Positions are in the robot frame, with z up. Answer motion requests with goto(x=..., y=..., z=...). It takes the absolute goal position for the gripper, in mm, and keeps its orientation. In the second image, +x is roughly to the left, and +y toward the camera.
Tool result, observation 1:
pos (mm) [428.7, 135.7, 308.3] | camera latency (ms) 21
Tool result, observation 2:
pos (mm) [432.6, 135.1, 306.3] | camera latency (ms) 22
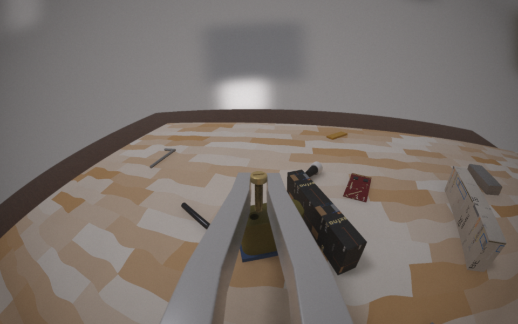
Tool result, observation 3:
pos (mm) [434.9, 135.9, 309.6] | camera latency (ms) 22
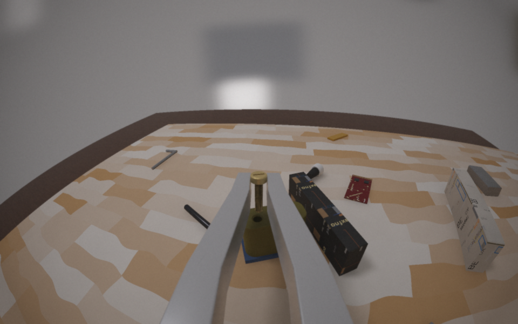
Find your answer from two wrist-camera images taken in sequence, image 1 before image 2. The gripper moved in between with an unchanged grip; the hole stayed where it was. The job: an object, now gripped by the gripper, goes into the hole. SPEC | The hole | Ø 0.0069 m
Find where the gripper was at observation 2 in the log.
[432.6, 135.1, 306.3]
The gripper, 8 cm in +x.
goto(x=514.9, y=135.9, z=309.6)
